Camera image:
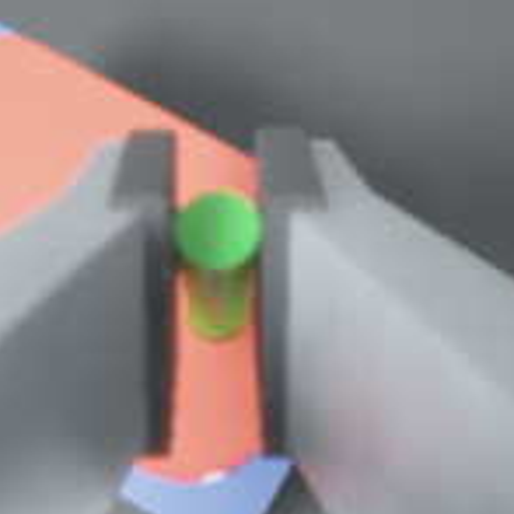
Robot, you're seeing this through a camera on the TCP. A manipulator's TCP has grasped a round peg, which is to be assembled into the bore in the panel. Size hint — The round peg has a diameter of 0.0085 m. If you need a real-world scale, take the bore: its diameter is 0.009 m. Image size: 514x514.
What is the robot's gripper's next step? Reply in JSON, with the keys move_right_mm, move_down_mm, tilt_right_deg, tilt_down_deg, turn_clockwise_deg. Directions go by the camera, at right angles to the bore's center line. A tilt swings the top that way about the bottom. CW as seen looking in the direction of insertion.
{"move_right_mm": 0.1, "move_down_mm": 0.0, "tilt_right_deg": 0, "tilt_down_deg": 0, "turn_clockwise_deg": 0}
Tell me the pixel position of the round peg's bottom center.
(216, 308)
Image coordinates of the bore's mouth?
(217, 310)
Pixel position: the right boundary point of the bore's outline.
(250, 310)
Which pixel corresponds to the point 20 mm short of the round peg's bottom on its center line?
(216, 276)
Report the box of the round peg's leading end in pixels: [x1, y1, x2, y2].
[186, 278, 247, 339]
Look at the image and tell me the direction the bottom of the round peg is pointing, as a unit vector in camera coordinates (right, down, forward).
[0.00, 0.27, 0.96]
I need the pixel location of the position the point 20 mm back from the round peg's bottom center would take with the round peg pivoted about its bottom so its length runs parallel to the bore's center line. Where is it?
(216, 276)
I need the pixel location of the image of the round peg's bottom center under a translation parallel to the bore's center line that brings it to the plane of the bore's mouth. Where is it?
(216, 310)
